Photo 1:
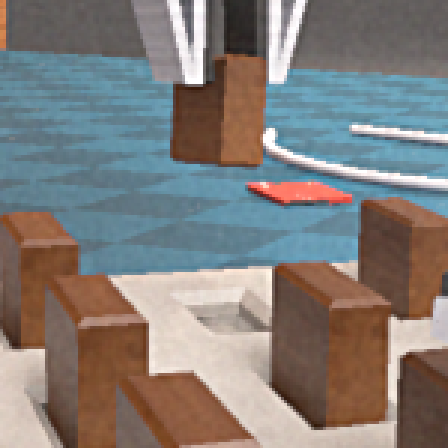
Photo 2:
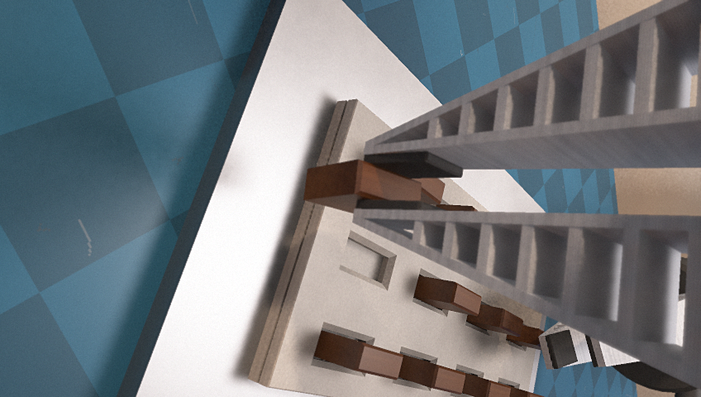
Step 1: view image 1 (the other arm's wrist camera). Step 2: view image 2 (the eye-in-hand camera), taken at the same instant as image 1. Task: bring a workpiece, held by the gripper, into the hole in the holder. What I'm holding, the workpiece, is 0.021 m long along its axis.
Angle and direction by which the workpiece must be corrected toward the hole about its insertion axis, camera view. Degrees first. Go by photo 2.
9° clockwise
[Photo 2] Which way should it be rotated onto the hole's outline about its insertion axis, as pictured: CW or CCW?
CW
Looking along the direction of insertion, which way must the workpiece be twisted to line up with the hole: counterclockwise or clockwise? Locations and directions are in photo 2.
clockwise
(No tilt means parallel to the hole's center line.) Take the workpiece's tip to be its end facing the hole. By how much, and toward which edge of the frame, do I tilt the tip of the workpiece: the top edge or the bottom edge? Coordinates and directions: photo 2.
6° toward the top edge
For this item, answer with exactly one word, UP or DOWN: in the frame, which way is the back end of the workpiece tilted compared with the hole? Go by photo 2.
UP
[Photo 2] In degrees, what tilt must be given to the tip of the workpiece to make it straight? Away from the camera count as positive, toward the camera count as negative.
-6°
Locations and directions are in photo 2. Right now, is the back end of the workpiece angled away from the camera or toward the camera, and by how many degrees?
Toward the camera, 6 degrees
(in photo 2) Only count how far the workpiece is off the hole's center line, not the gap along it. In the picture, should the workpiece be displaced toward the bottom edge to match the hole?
Yes
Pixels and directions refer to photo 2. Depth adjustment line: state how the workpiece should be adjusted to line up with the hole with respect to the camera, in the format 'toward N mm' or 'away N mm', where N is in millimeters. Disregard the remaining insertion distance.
away 40 mm
